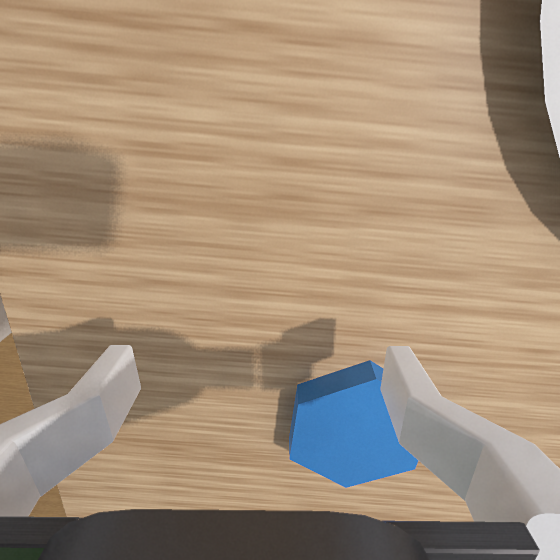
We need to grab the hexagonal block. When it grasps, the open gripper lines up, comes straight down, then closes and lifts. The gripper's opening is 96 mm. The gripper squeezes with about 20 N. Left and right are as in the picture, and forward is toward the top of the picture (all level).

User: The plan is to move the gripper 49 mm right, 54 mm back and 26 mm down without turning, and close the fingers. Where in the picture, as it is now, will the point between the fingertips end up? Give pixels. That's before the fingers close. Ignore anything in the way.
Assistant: [358, 418]

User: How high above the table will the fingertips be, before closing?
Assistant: 8 mm

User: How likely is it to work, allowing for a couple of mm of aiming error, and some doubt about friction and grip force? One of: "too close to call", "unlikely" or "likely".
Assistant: likely
